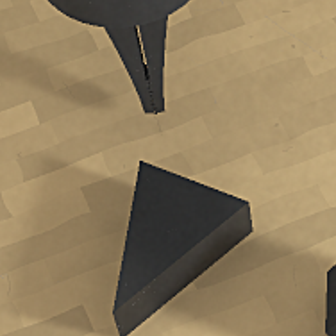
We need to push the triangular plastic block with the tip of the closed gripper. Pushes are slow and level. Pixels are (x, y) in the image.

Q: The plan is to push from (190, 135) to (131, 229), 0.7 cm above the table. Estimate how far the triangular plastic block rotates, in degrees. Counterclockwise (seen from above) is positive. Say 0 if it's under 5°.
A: 38
